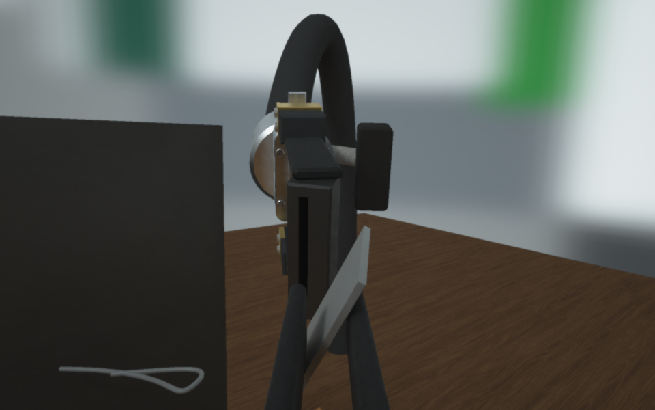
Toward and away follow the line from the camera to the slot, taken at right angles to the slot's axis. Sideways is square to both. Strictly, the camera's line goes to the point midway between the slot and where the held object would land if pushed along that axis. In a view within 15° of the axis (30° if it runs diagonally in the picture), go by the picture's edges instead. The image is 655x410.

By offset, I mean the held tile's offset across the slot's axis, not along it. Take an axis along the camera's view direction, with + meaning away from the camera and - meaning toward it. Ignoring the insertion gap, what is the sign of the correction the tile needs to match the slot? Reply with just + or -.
+
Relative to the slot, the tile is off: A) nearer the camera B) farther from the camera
A
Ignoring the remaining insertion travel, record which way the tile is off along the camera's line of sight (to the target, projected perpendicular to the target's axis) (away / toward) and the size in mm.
Toward, 8.4 mm
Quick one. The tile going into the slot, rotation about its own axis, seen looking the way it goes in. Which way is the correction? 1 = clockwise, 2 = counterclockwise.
2
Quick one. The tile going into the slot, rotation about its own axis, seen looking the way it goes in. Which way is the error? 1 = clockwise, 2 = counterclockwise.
1
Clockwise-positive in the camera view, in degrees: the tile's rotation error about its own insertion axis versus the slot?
23.8°
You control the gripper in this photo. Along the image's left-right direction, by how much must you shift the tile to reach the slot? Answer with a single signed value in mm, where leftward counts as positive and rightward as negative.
+16.1 mm
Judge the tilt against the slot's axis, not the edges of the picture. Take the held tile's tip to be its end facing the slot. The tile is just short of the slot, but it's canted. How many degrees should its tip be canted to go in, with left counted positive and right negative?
-2.4°
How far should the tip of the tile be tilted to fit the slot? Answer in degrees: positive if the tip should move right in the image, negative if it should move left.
+2.4°
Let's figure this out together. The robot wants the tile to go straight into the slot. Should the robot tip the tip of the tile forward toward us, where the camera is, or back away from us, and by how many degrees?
Forward toward us, 5.8 degrees.
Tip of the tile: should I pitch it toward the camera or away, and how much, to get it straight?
Toward, 5.8°
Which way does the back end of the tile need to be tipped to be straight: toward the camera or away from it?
The back end needs to be tipped away from the camera.
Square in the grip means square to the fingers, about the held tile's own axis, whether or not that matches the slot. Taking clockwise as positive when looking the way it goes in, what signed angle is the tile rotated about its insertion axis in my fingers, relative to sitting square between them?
26.5°
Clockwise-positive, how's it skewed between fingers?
+26.5°
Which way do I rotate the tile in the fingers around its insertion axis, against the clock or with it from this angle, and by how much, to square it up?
Against the clock, 26.5°
